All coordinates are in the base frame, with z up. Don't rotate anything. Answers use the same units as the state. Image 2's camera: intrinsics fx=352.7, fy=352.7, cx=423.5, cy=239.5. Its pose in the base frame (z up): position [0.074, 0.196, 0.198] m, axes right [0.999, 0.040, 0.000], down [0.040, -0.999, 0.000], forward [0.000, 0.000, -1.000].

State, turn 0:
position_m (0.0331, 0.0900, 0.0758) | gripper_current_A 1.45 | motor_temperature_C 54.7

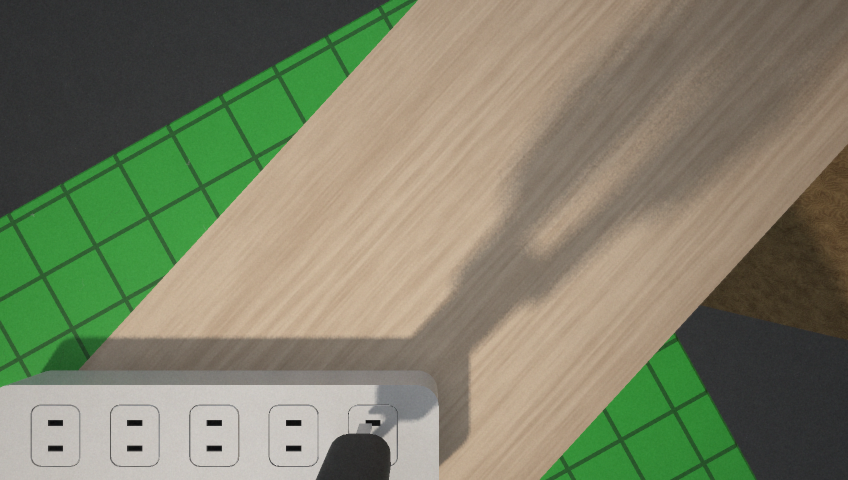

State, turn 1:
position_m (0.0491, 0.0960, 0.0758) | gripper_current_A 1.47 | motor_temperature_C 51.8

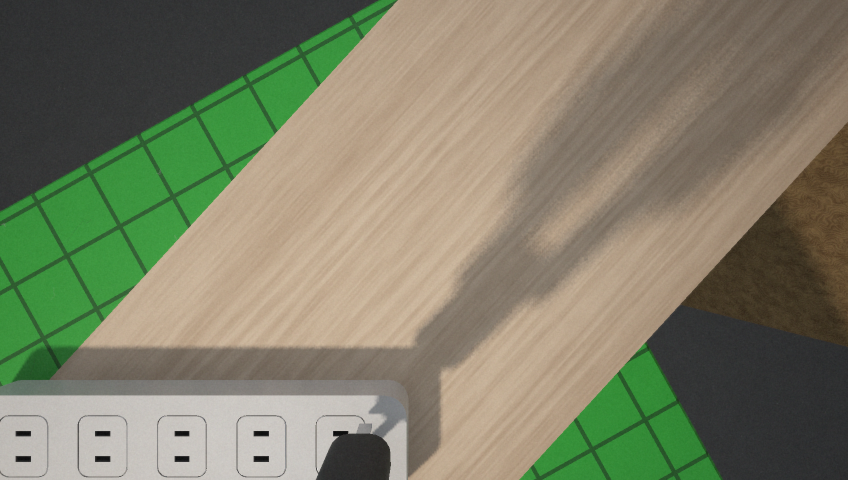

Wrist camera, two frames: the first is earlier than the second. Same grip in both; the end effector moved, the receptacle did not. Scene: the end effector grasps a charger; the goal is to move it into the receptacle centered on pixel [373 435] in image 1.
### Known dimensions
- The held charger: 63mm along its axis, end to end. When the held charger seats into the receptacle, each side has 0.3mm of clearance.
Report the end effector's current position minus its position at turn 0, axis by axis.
(0.0160, 0.0060, 0.0000)
